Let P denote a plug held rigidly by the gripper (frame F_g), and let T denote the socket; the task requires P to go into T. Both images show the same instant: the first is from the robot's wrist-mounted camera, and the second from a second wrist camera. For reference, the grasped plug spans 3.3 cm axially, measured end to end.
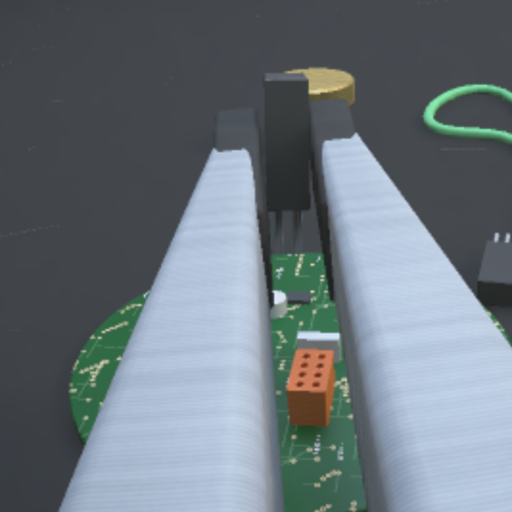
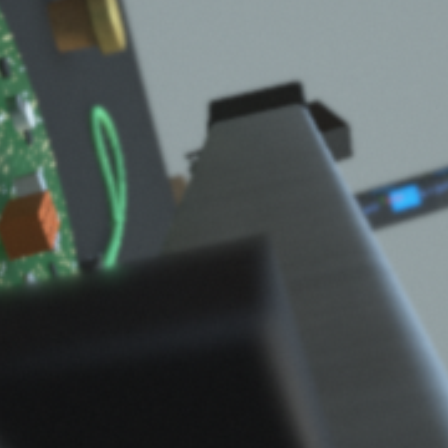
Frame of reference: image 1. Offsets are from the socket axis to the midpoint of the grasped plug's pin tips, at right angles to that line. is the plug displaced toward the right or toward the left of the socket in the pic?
toward the left
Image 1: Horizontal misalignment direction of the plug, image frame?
left
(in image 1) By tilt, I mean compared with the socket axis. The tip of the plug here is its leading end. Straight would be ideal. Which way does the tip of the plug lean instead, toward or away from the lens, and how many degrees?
Toward the lens, 11°
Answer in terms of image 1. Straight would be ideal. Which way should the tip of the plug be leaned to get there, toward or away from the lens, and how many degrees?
Away from the lens, 11°
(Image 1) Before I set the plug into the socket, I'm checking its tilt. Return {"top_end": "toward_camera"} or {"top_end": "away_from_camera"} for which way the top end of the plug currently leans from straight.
{"top_end": "away_from_camera"}
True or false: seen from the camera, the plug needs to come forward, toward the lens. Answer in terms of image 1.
False
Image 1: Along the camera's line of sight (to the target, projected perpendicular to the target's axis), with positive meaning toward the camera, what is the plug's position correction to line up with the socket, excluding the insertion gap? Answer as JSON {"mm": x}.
{"mm": -3.8}
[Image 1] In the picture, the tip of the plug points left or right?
left
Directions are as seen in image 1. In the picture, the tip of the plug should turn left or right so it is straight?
right
